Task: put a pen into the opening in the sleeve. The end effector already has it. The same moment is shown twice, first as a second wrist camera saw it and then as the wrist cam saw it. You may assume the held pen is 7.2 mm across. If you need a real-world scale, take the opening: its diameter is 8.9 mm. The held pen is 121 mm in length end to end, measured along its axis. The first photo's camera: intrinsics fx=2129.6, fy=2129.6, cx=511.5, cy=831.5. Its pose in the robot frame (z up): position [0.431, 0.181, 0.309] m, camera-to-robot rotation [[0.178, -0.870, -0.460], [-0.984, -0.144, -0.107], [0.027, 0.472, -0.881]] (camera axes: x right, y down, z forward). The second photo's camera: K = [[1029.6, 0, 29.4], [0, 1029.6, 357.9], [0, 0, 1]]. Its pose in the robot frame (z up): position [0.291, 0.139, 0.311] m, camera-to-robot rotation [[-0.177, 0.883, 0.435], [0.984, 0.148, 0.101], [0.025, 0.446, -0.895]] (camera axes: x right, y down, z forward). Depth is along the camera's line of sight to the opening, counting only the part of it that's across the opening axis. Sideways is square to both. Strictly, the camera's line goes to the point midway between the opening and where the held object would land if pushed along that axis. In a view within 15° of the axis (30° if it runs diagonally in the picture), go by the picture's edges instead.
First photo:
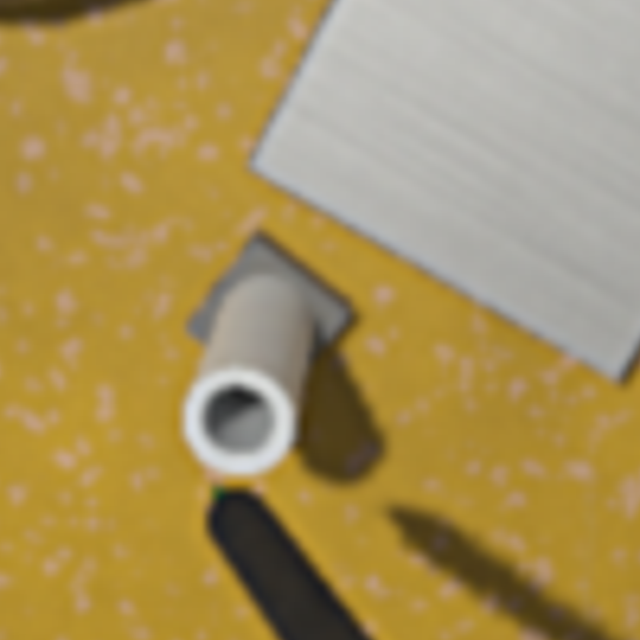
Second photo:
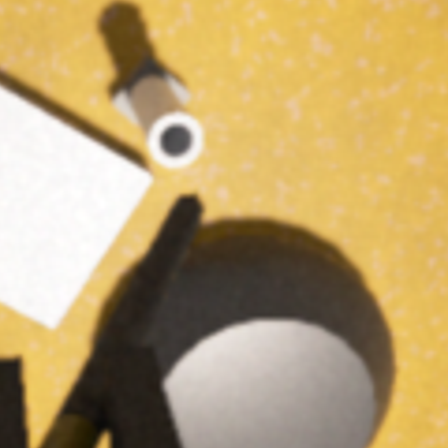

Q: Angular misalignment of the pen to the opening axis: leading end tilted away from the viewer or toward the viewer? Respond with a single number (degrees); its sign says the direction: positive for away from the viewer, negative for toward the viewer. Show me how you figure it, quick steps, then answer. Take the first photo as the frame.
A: Leading end at (213, 486)
30 mm back along its center line: (282, 581)
If it were straight, that would be at (183, 590)
The difference has a component of 30.7 px toward the viewer
At about 9.7 px/mm, that's 30.7 / 9.7 = 3.2 mm
Its back end leans asin(3.2 / 30) = 6° that way, so its leading end points away from the viewer
Answer: 6
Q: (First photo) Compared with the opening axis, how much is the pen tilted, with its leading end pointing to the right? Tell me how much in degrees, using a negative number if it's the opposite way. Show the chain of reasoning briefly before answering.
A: Leading end at (213, 486)
30 mm back along its center line: (282, 581)
If it were straight, that would be at (183, 590)
The difference has a component of 92.6 px to the right
At about 10.58 px/mm, that's 92.6 / 10.58 = 8.8 mm
Its back end leans asin(8.8 / 30) = 17° that way, so its leading end points to the left
Answer: -17
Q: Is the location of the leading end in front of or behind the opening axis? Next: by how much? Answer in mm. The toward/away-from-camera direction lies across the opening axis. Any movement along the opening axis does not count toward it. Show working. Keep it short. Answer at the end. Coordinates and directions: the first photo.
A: The first photo: leading end at (213, 486), opening at (238, 422)
The second photo: leading end at (195, 193), opening at (176, 140)
Let g be the gap along the axis, d the offset away from the first photo's camera, and s the offset to the right in the first photo
s ≈ -0.7 mm
In the first photo it looks 7.3 mm out along the axis: 0.31 g + 0.95 d = 7.3
In the second photo it looks 12.4 mm out along the axis: 0.3 g - 0.59 d - 0.75 s = 12.4
Solving: g = 33.3 mm, d = -3.2 mm
Answer: 3.2 mm in front
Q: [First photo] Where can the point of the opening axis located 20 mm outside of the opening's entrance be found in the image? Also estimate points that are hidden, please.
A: (223, 475)
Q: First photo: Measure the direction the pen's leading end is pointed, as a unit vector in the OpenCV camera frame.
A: [-0.34, -0.44, 0.83]
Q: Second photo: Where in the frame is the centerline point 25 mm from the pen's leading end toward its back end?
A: (177, 229)
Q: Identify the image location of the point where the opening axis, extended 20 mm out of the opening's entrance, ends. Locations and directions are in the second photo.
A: (188, 162)
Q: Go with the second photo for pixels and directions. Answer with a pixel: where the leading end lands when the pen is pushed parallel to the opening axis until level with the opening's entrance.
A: (173, 153)
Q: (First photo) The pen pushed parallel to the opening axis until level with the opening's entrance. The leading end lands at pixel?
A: (240, 395)
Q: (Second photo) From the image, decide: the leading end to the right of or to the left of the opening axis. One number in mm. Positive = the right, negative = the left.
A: -2.1
